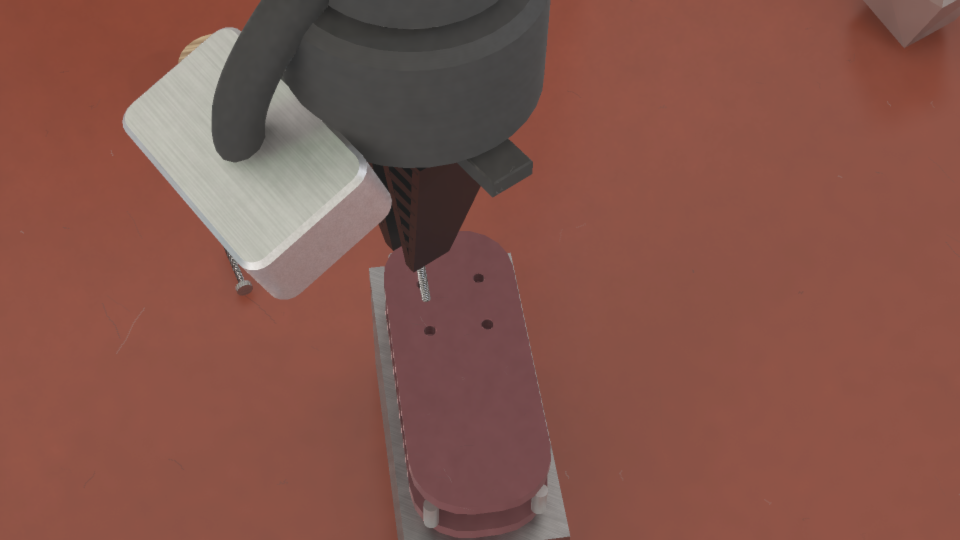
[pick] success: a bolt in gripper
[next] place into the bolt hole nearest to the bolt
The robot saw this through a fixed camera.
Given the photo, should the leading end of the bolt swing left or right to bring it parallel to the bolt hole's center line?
Left
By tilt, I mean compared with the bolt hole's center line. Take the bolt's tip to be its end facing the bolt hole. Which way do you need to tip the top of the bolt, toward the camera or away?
toward
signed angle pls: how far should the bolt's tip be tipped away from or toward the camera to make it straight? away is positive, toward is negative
+9°
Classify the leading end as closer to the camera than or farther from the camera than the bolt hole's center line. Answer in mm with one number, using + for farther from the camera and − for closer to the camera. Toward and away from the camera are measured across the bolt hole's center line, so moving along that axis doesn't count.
0.6
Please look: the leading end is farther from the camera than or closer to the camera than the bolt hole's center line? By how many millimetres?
0.6 mm farther
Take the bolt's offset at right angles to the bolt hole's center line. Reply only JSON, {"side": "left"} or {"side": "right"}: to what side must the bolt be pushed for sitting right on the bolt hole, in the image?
{"side": "right"}
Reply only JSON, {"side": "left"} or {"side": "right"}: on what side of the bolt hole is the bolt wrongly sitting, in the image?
{"side": "left"}
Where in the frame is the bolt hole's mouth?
[429, 330]
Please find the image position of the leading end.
[426, 299]
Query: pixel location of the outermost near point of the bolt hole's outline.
[429, 335]
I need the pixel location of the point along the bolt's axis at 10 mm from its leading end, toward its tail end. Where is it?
[422, 278]
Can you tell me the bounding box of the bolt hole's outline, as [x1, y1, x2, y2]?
[424, 325, 435, 335]
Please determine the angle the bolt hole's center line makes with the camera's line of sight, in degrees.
34
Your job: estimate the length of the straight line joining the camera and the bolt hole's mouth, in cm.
47.0 cm
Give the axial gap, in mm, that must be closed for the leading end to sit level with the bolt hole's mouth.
17.7 mm
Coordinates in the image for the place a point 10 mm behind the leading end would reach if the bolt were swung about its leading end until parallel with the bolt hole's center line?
[426, 281]
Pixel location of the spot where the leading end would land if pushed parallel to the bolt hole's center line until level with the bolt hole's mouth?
[426, 328]
